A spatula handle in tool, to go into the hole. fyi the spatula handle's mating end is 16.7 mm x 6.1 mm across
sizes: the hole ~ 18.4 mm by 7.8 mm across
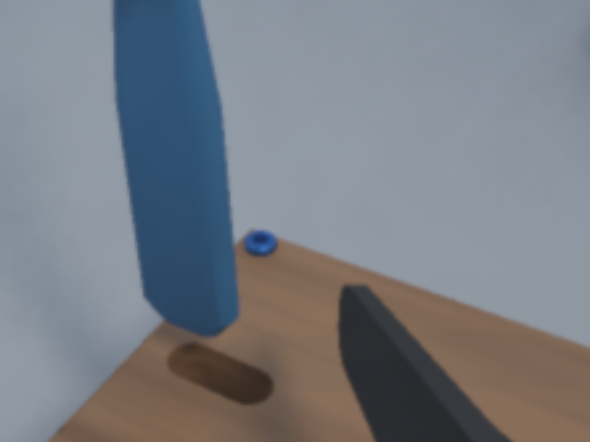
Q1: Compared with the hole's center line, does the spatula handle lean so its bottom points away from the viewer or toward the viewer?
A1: Toward

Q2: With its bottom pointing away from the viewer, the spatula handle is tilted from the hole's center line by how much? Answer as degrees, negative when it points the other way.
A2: -4.2

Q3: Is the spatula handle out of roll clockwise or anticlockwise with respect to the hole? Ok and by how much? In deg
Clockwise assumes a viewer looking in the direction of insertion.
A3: Clockwise, 0.8°

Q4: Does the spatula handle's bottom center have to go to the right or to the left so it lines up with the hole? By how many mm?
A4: Right, 3.4 mm

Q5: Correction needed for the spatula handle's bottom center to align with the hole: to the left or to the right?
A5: Right

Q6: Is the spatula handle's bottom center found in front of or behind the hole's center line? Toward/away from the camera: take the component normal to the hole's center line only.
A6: Behind
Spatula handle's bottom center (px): (192, 323)
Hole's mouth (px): (219, 372)
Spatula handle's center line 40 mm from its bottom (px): (166, 93)
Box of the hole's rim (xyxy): [167, 343, 273, 404]
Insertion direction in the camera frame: [0.11, 0.82, 0.56]
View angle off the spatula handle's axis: 51.0°
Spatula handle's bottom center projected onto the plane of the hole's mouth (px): (196, 362)
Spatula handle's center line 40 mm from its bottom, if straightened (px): (172, 103)
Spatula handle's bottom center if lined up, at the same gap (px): (216, 334)
